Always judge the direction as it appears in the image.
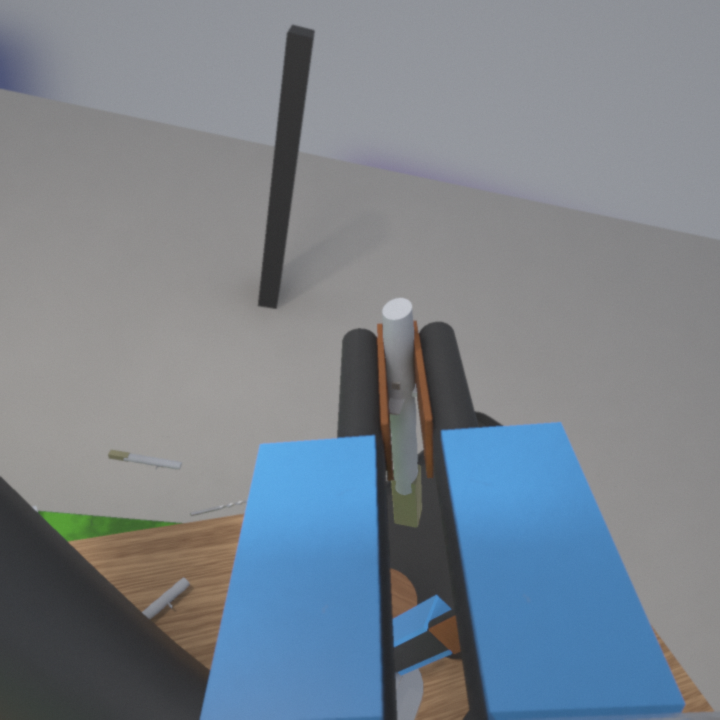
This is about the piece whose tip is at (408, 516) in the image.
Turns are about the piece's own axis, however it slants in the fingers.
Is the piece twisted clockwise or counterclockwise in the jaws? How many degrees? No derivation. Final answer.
16° clockwise
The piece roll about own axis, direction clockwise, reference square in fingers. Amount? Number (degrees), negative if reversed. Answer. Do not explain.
16
